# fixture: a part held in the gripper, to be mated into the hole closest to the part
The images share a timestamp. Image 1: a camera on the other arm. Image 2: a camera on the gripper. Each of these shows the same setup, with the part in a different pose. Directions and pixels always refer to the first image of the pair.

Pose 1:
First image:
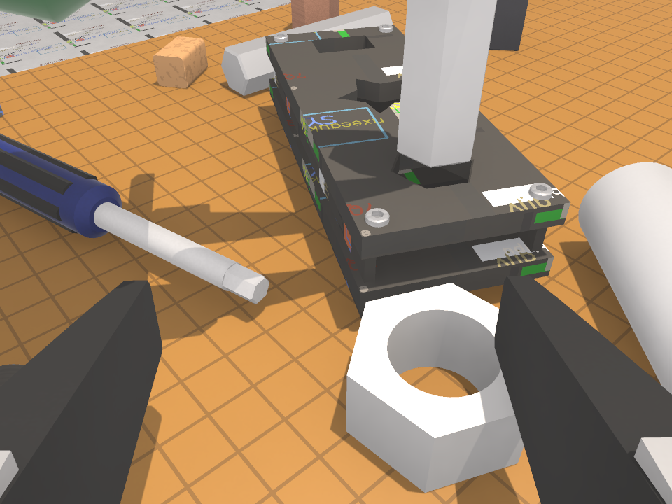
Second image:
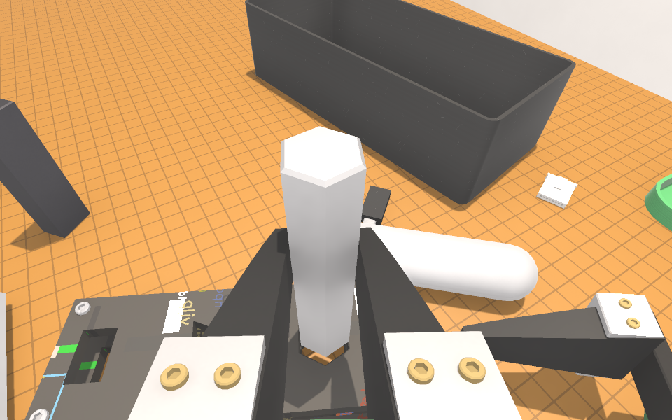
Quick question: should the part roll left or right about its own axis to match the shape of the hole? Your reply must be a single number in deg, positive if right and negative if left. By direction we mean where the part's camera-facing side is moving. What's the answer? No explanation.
0
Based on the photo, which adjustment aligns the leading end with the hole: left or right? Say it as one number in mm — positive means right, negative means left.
-0.2
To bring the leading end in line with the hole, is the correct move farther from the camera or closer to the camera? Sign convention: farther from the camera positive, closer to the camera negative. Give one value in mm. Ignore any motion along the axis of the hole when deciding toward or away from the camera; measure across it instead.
0.3
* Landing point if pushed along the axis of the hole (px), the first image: x=433, y=165

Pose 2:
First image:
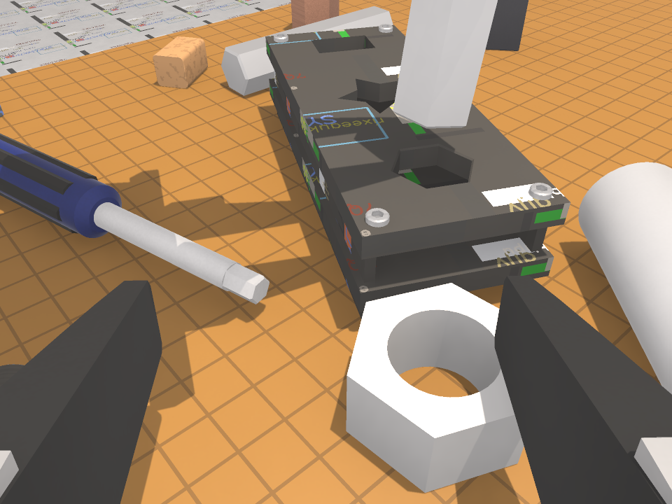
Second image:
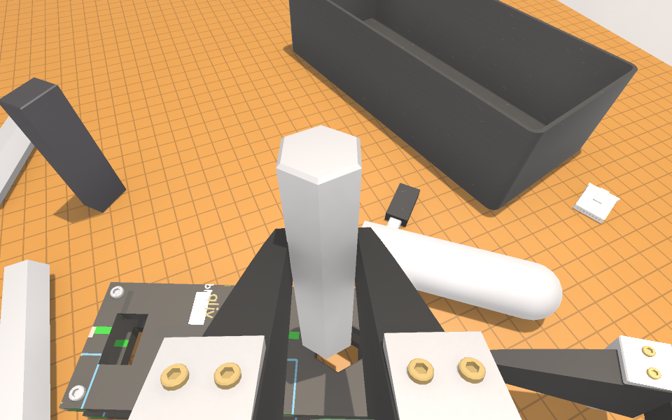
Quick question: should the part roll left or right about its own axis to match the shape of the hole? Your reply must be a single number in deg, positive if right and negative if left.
-1
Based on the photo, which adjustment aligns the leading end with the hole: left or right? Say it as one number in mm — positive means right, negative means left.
2.1
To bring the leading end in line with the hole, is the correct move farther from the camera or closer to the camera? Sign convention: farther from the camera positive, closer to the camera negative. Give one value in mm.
-4.6
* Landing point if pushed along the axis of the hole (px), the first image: x=426, y=155

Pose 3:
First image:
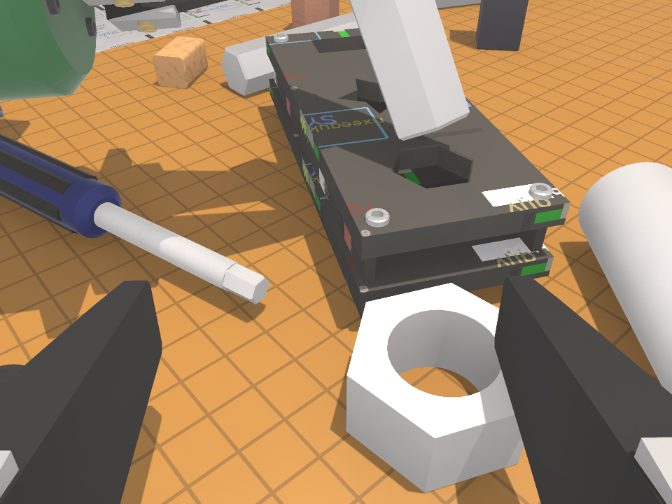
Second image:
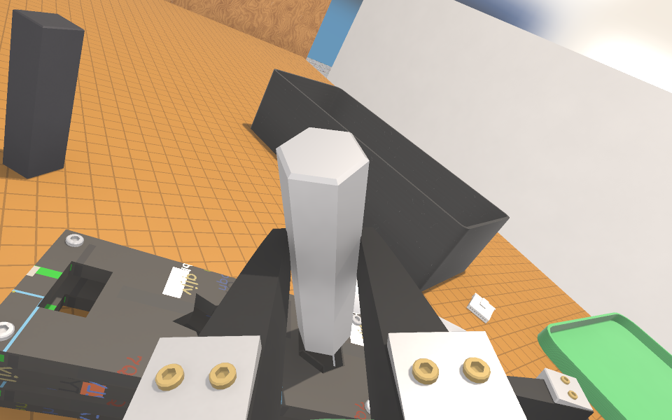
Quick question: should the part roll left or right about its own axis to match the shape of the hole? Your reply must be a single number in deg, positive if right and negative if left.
-18
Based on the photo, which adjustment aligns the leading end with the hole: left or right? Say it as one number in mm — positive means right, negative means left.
1.3
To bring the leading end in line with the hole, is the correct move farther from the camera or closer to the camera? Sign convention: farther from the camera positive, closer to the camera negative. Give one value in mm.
-3.1
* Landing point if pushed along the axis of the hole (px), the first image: x=429, y=158

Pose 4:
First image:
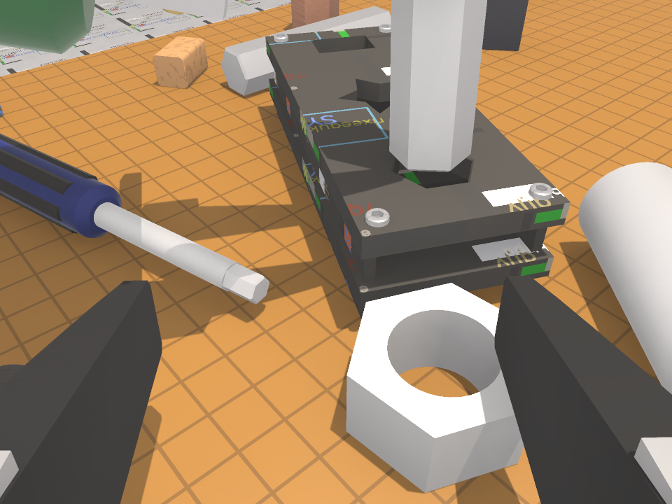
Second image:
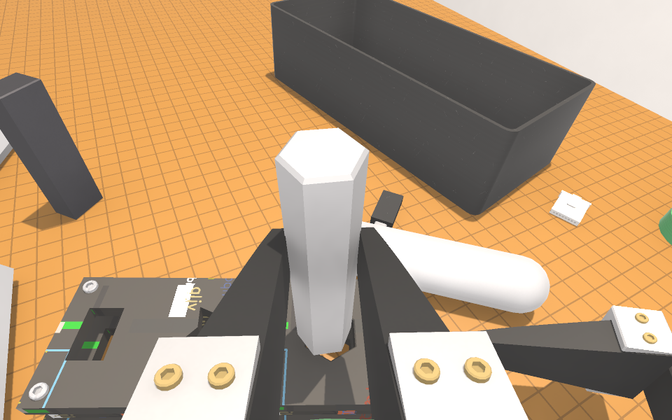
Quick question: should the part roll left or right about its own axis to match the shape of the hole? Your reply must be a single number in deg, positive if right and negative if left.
23
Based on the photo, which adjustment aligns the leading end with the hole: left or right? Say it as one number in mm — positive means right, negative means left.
1.3
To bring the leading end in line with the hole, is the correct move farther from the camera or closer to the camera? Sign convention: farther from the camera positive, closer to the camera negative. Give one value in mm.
-2.1
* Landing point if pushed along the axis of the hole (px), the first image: x=428, y=160
